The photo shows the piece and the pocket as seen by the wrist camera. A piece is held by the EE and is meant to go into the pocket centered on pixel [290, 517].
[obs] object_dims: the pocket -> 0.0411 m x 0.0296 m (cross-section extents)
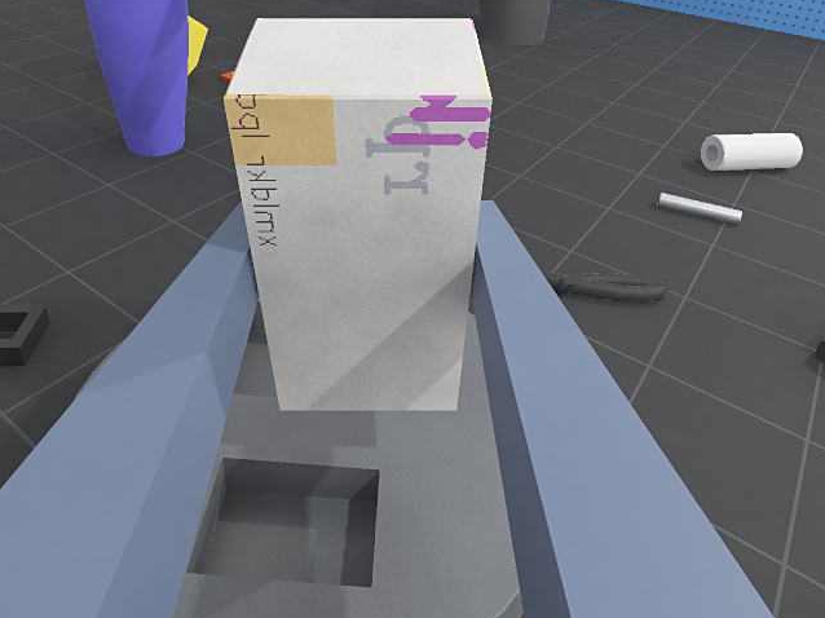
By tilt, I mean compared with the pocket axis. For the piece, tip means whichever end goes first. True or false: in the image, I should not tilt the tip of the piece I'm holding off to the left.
False
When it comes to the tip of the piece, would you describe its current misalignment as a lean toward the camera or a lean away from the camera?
Away
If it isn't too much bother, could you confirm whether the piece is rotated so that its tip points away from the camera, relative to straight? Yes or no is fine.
Yes
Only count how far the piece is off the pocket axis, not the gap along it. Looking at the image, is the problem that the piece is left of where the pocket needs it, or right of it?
It's right of it.
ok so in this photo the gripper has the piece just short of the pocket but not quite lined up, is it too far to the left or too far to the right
too far to the right
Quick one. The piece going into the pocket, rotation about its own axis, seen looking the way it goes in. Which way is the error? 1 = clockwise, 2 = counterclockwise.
2
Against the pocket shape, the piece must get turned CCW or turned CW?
CW
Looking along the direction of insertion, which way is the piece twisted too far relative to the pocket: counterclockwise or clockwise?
counterclockwise
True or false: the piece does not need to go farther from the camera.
True
